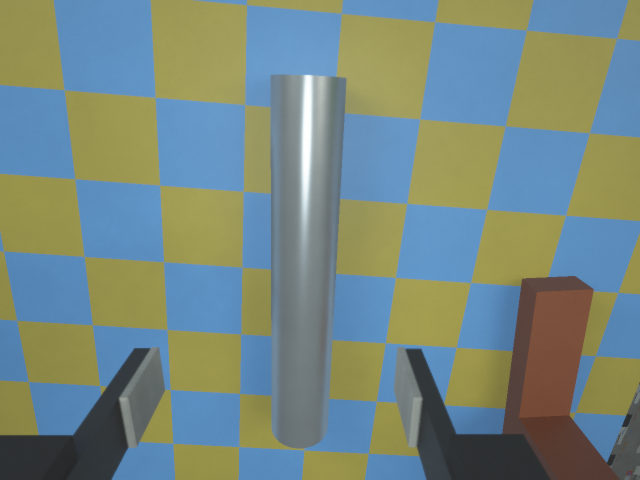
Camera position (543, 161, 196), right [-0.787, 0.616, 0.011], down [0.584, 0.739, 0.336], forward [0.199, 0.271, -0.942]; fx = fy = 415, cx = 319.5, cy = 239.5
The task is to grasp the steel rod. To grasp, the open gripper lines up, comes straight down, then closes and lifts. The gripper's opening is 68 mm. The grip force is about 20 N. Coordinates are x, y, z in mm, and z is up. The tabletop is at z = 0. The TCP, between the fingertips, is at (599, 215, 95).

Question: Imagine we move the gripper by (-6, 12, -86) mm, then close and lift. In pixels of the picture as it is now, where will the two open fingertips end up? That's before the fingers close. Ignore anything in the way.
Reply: (248, 267) and (386, 268)

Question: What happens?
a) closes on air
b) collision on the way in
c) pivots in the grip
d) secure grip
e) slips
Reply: d

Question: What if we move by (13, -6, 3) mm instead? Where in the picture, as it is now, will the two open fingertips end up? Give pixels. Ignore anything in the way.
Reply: (111, 386) and (347, 386)

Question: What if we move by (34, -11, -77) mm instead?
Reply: (151, 288) and (294, 289)
